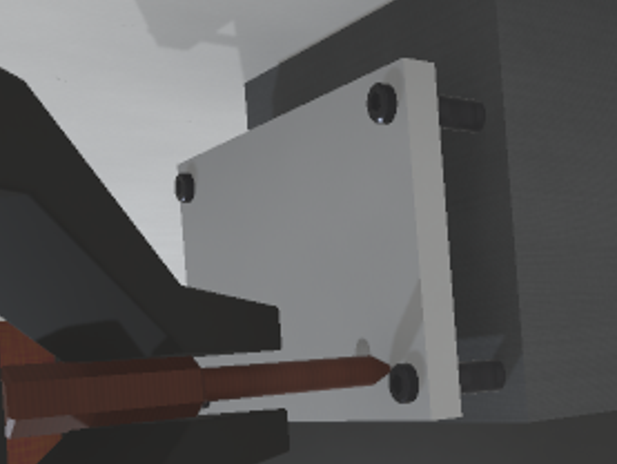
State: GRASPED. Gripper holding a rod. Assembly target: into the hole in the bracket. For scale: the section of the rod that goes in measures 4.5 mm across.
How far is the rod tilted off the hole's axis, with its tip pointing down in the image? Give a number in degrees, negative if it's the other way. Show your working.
Tip at (388, 368)
30 mm back along its center line: (156, 389)
If it were straight, that would be at (156, 387)
The difference has a component of 2.0 px down in the image
At about 8.0 px/mm, that's 2.0 / 8.0 = 0.2 mm
Its back end leans asin(0.2 / 30) = 0° that way
Answer: 0
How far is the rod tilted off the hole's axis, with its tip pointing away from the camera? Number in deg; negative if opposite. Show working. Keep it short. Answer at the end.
If it were straight, the rod would be seen about 63° from end-on
It's seen about 64° from end-on
Its back end leans 64 - 63 = 1° away from the camera, so its tip points toward the camera
Answer: -1
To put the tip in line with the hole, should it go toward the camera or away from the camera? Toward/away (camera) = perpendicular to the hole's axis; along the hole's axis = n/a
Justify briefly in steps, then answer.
Tip at (388, 368), hole at (363, 353)
Gap along the axis ≈ 0.2 mm
Pushed straight in, it lands at (389, 368)
Its miss has a component of 25.6 px toward the camera
Scale that way ≈ 3.22 px/mm
Offset = 25.6 / 3.22 = 8.0 mm
Answer: Away
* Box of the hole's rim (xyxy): [355, 337, 370, 368]
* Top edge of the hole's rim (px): (361, 337)
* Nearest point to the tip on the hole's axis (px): (362, 353)
